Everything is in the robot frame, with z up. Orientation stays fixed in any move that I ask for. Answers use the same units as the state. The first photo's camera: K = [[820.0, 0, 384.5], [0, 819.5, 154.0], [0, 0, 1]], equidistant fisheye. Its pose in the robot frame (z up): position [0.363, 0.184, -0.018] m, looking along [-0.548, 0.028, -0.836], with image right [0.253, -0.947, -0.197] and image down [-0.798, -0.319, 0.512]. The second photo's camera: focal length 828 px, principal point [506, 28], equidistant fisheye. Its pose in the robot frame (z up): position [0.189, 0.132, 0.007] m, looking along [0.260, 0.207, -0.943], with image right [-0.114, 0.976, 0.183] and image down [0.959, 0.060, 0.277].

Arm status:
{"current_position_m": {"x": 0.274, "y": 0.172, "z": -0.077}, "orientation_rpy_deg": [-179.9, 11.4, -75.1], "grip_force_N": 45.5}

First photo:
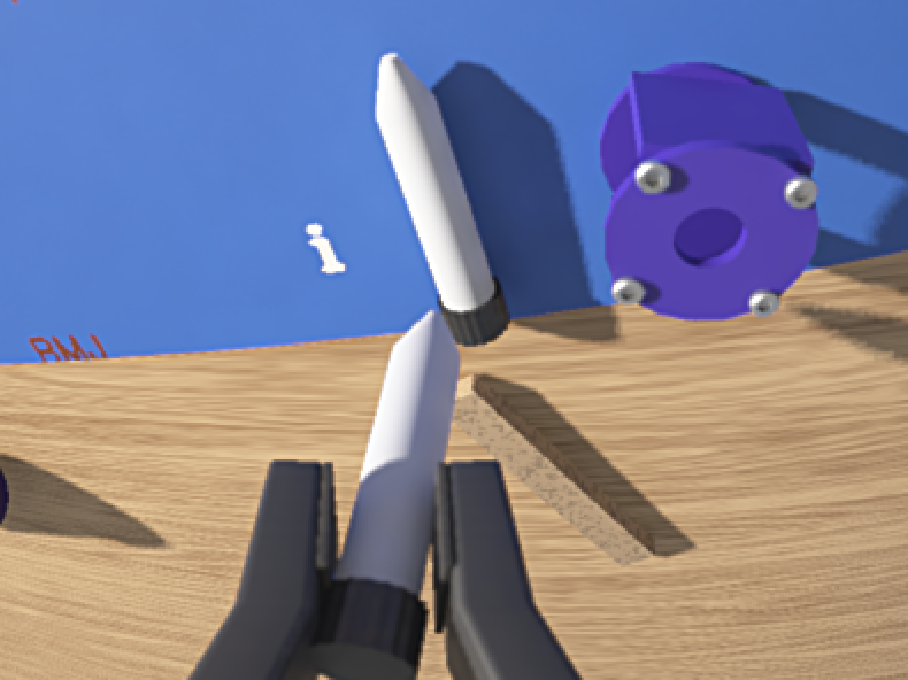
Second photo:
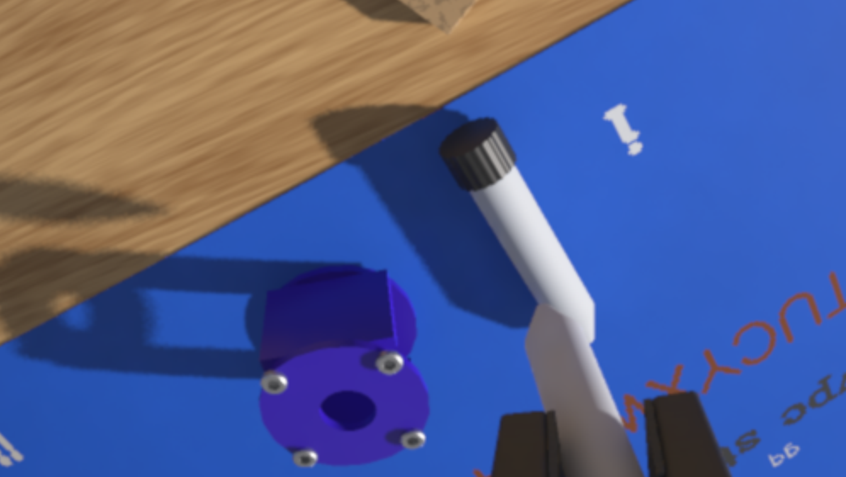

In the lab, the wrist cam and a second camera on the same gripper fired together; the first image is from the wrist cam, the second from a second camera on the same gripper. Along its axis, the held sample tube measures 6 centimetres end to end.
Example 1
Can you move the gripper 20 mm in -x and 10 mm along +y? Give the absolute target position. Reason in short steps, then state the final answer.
Now at {"x": 0.274, "y": 0.172, "z": -0.077}
Move by {"x": -0.020, "y": 0.010, "z": 0.000}
x: 0.274 - 0.020 = 0.254
y: 0.172 + 0.010 = 0.182
z: -0.077 + 0.000 = -0.077
=> {"x": 0.254, "y": 0.182, "z": -0.077}
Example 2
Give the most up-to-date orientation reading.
[-179.9, 11.4, -75.1]
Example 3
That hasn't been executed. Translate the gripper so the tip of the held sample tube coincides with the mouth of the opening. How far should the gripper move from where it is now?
{"x": 0.028, "y": -0.034, "z": -0.004}
